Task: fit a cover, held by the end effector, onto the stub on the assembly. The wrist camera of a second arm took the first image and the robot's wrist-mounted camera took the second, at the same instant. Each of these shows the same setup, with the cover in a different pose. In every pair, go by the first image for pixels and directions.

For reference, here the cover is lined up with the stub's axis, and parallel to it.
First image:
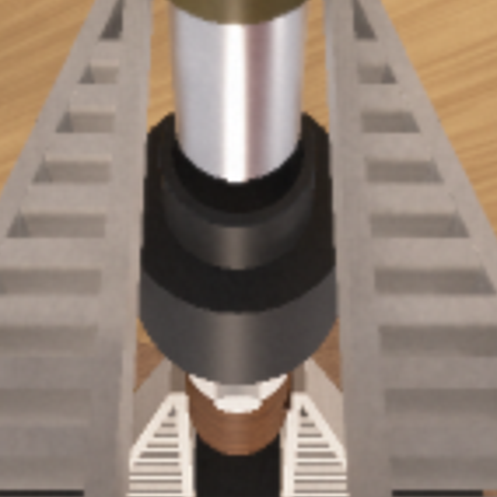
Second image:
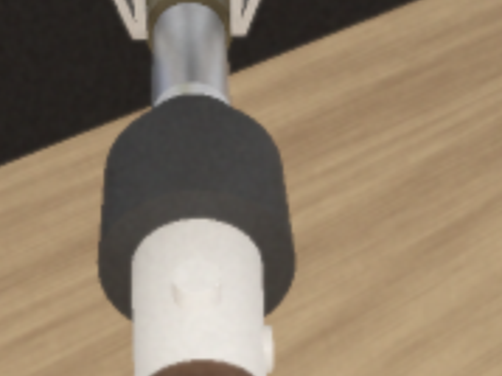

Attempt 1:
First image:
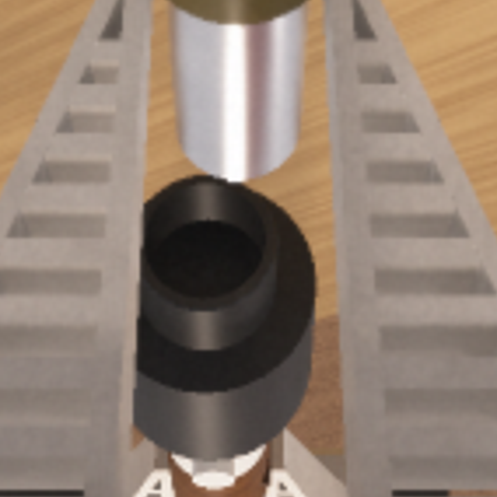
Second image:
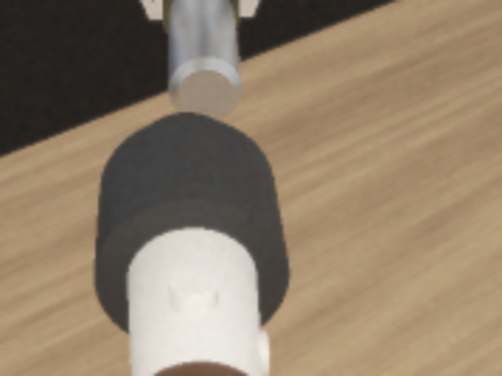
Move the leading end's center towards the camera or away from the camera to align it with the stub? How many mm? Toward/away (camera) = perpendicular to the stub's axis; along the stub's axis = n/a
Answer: Away, 2 mm
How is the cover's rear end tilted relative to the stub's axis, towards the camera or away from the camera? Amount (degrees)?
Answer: Towards, 3°
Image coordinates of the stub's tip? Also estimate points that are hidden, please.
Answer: (237, 129)

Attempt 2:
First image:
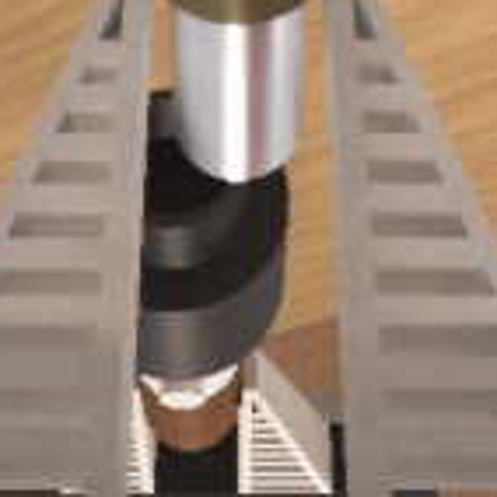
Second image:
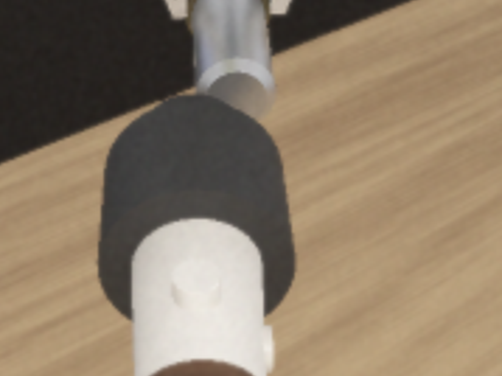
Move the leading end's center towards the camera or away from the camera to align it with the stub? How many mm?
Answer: Towards, 3 mm
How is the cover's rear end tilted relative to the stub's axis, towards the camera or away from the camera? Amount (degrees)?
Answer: 0°
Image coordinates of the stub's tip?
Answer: (237, 129)

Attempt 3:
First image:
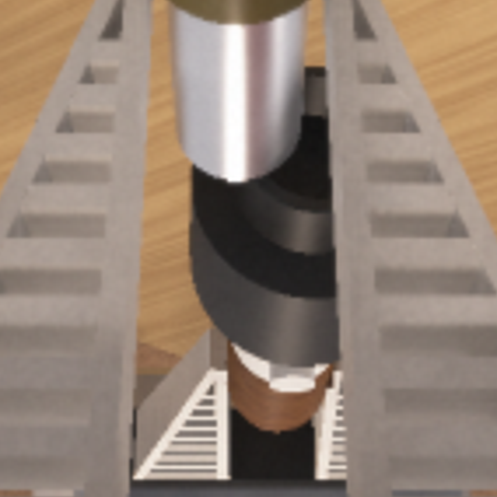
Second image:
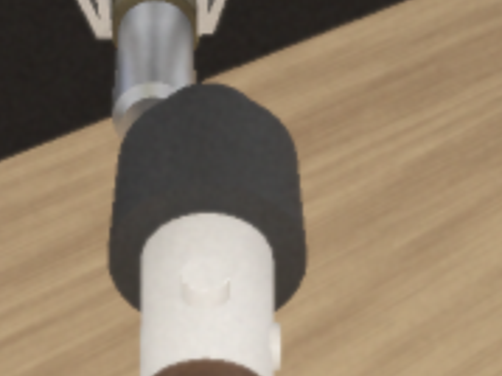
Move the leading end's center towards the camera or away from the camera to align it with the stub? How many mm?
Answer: Towards, 1 mm
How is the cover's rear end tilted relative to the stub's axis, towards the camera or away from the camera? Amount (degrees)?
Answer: Away, 2°
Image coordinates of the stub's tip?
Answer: (237, 129)

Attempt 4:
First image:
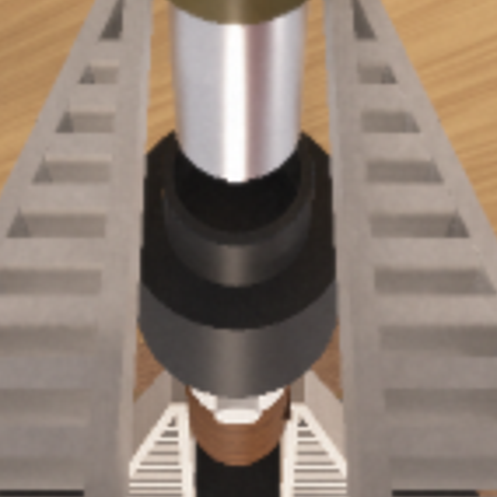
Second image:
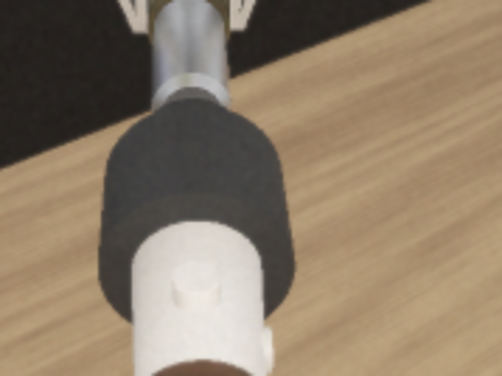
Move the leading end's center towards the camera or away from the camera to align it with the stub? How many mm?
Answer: 0 mm
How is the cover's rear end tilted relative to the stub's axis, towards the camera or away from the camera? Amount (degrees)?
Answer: 0°
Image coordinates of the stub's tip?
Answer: (237, 129)

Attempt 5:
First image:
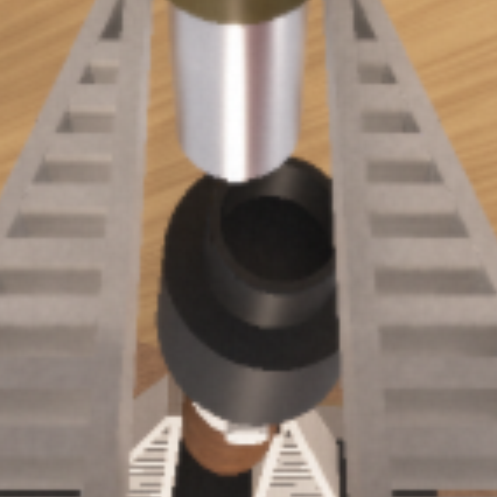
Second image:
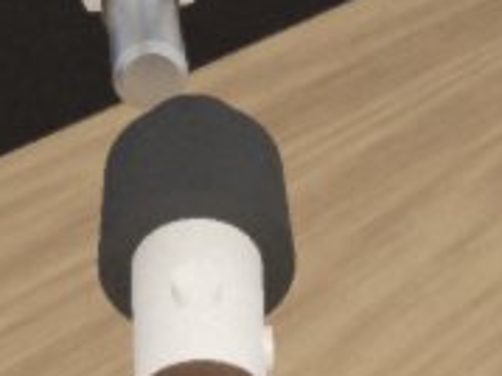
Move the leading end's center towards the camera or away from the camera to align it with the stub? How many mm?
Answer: 0 mm
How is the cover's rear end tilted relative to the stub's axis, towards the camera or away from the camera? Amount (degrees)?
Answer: Away, 1°
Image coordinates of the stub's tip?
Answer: (237, 129)
